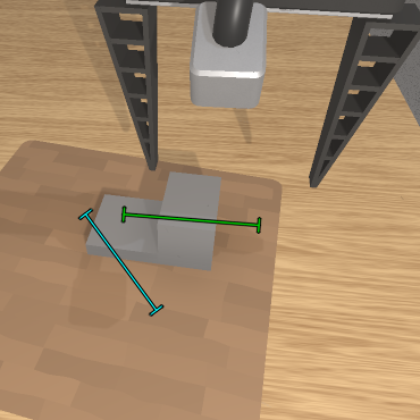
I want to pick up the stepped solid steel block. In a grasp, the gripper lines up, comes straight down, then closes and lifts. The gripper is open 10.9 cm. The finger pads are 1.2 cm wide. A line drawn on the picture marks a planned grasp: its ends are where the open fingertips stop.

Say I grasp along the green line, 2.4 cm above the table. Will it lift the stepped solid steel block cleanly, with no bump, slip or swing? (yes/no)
yes
